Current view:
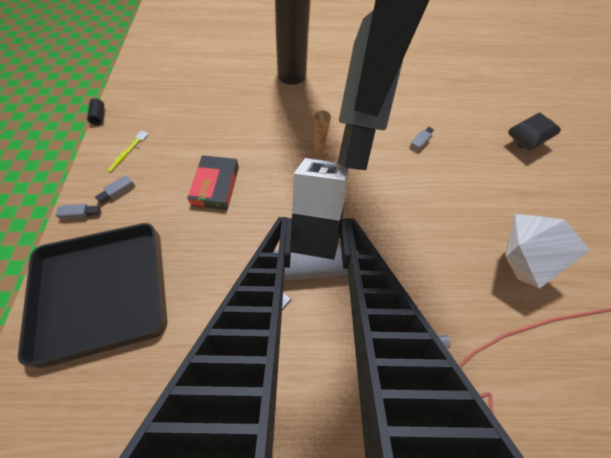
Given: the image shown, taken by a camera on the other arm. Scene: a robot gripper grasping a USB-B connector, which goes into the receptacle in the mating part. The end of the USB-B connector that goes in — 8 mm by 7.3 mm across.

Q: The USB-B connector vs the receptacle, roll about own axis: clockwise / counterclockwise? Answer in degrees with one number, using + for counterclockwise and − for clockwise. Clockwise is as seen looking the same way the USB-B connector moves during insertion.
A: 19.9

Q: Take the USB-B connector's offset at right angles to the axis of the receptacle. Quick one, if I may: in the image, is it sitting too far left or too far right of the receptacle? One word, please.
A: right

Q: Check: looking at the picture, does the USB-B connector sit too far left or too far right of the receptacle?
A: Too far right

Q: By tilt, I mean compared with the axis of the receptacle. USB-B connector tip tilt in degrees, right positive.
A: -5.0

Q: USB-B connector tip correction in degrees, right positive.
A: 5.0

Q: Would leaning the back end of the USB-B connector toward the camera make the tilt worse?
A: No

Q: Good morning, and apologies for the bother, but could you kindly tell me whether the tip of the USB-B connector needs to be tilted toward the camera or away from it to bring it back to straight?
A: Away

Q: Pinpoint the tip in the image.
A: [352, 167]

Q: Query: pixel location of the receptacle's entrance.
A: [323, 168]

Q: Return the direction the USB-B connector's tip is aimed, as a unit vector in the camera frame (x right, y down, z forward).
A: [-0.17, 0.94, 0.31]

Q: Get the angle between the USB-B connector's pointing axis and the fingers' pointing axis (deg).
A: 13.3°

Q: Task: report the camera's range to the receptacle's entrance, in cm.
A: 10.3 cm

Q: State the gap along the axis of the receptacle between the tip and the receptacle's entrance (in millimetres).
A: 1.4 mm

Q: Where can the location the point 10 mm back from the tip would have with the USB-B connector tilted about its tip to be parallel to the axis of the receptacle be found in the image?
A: [356, 134]

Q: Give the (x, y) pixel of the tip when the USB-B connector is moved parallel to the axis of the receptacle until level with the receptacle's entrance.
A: [351, 171]

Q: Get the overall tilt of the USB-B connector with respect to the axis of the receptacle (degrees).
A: 12.9°

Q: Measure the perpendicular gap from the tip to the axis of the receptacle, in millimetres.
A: 8.7 mm
